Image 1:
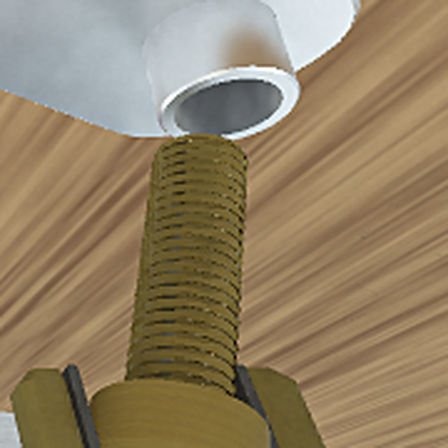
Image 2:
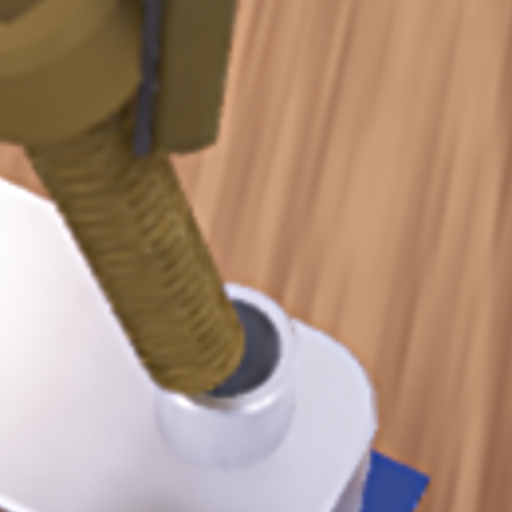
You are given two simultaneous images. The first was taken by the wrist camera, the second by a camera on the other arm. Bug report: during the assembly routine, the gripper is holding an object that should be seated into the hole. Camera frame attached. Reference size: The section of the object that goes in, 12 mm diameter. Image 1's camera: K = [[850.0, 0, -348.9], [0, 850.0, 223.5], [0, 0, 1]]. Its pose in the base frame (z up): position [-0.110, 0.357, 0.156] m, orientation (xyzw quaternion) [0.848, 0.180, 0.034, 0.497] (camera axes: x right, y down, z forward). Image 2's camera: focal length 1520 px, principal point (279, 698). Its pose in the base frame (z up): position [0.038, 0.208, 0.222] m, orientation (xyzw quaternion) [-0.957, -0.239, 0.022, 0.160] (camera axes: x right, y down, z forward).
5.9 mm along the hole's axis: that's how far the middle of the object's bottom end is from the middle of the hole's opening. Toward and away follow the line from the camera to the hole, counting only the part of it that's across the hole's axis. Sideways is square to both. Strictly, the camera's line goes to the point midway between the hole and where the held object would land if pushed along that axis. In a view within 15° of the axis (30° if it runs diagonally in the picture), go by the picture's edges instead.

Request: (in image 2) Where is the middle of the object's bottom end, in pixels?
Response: (194, 352)
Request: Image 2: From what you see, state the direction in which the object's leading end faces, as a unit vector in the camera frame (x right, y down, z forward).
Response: [0.23, 0.38, 0.90]
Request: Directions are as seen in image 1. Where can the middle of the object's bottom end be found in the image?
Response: (199, 159)
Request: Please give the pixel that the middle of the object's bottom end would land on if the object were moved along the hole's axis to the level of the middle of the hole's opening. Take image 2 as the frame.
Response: (195, 380)
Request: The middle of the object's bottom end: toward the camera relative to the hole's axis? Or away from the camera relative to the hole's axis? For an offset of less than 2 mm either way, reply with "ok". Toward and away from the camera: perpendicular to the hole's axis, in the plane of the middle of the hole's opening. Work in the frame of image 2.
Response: toward
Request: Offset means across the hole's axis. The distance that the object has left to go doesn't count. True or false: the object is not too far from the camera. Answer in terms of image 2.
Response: True
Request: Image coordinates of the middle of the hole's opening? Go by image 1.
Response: (227, 108)
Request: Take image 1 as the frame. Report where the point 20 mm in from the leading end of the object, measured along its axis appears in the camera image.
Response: (189, 268)
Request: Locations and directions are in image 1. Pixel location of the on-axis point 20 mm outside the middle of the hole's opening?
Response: (260, 226)
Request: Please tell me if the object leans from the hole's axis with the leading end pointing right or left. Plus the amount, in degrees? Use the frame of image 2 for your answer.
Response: 15° right
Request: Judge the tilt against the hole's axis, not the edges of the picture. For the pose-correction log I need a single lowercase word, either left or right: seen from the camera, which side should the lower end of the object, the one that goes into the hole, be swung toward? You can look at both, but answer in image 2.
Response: left
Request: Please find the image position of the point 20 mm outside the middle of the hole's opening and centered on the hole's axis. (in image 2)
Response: (223, 241)
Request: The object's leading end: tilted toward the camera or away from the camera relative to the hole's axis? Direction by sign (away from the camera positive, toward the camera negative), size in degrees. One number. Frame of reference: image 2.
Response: -5
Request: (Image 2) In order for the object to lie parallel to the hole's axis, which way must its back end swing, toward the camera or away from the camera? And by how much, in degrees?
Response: 5° toward
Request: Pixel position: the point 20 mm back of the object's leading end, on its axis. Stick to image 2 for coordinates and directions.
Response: (137, 234)
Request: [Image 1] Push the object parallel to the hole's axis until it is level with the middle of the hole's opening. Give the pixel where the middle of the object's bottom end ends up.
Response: (191, 127)
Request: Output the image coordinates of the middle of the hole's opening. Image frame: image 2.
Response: (223, 346)
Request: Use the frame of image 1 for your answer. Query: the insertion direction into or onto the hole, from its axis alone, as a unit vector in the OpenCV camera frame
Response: [0.12, -0.85, 0.50]
